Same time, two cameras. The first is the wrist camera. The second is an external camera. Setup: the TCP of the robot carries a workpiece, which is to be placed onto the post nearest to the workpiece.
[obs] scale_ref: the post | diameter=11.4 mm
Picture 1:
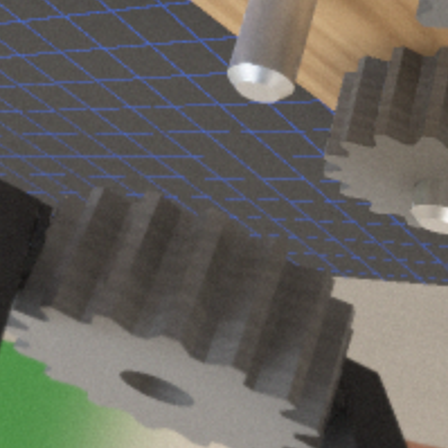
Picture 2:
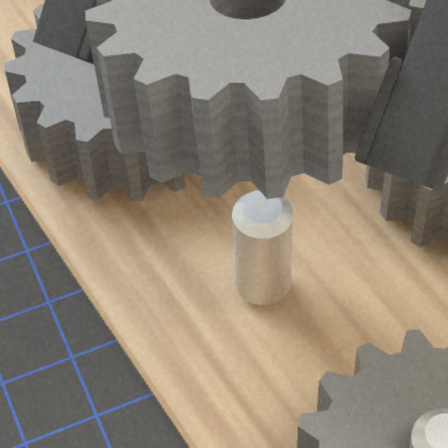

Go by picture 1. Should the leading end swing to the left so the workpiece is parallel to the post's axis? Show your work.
Leading end at (200, 274)
10 mm back along its center line: (177, 333)
If it were straight, that would be at (182, 337)
The difference has a component of 5.2 px to the left
At about 6.68 px/mm, that's 5.2 / 6.68 = 0.8 mm
Its tail end leans asin(0.8 / 10) = 5° that way, so its leading end points to the right
=> yes
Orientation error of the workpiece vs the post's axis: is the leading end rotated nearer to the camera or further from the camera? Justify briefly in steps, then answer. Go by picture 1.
Leading end at (200, 274)
10 mm back along its center line: (177, 333)
If it were straight, that would be at (182, 337)
The difference has a component of 1.5 px nearer to the camera
At about 1.3 px/mm, that's 1.5 / 1.3 = 1.2 mm
Its tail end leans asin(1.2 / 10) = 7° that way, so its leading end points further from the camera
=> further
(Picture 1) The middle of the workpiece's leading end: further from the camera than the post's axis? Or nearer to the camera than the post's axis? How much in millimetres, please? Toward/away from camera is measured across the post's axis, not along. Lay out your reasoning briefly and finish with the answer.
Picture 1: leading end at (200, 274), post at (257, 92)
Picture 2: leading end at (254, 94), post at (262, 207)
Let g be the gap along the axis, d the offset away from picture 1's camera, and s the offset to the right in picture 1
s ≈ -0.8 mm
In picture 1 it looks 29.5 mm out along the axis: 0.91 g + 0.41 d = 29.5
In picture 2 it looks 18.3 mm out along the axis: 0.62 g - 0.76 d - 0.2 s = 18.3
Solving: g = 31.6 mm, d = 1.9 mm
=> further, 1.9 mm
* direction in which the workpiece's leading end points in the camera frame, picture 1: [0.35, -0.79, 0.51]
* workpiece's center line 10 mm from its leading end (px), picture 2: (251, 44)
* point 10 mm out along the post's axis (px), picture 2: (262, 172)
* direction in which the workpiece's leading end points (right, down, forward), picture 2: [0.05, 0.67, 0.74]
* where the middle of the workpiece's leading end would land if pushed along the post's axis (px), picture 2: (256, 213)
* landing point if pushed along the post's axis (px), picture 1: (251, 94)
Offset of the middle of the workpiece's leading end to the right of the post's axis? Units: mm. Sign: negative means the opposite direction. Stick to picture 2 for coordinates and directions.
-1.2
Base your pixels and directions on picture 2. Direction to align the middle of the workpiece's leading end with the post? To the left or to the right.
right
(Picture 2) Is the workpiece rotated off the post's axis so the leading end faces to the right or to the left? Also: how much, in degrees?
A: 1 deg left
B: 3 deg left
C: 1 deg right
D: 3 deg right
D
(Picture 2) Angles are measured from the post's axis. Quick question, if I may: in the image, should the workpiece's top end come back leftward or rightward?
It should come back 3° rightward.
